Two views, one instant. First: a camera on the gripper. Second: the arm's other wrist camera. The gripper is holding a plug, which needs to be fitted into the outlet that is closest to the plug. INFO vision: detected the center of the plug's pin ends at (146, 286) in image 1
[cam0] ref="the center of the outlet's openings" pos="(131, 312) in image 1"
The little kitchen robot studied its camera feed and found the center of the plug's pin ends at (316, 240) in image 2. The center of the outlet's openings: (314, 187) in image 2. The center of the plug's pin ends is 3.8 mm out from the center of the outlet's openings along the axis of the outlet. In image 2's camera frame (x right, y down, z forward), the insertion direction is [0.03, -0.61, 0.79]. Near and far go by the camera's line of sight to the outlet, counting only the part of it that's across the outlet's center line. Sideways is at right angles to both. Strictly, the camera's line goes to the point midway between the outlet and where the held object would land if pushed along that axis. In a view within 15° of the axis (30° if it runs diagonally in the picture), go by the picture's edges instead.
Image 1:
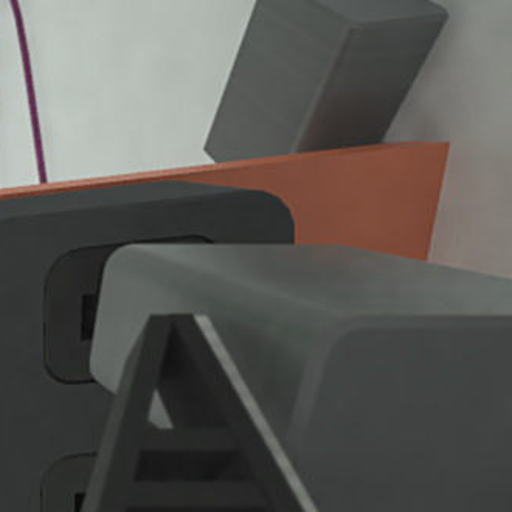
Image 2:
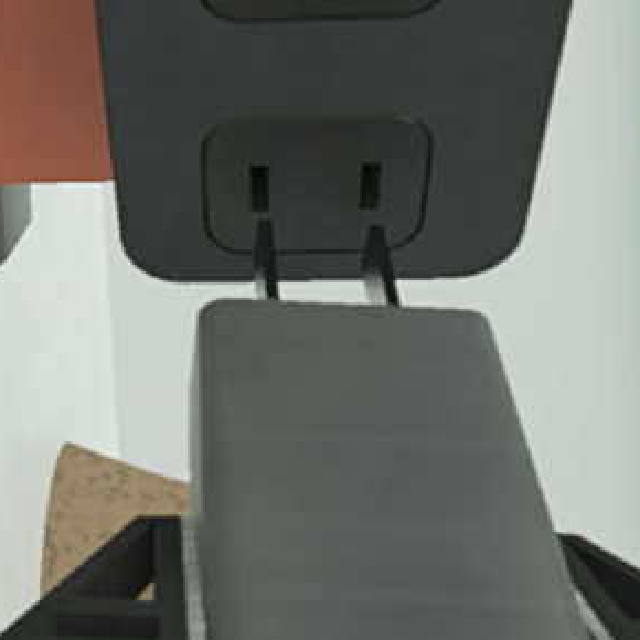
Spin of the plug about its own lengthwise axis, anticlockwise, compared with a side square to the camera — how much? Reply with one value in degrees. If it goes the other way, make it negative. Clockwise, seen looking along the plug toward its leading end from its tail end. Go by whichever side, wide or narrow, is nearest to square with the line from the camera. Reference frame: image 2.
-14.6

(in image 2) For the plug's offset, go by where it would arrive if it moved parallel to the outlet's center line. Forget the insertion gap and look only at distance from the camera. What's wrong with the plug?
Too far from the camera.

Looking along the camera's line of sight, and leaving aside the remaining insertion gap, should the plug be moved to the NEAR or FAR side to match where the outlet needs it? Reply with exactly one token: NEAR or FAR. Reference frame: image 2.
NEAR

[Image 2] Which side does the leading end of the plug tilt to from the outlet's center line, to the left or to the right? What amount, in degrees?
Left, 1.1°

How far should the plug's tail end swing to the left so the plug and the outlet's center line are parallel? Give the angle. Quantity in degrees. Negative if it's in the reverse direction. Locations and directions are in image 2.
1.1

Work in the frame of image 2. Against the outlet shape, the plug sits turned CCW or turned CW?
CW

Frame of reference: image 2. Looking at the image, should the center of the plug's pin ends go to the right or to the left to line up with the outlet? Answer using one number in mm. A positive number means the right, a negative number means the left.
1
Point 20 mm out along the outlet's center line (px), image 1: (209, 349)
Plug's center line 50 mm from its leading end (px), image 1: (453, 413)
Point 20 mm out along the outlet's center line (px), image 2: (331, 315)
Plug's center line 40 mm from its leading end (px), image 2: (364, 558)
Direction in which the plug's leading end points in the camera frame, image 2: [0.01, -0.61, 0.79]
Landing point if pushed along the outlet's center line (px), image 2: (313, 218)
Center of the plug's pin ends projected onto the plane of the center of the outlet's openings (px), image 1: (133, 281)
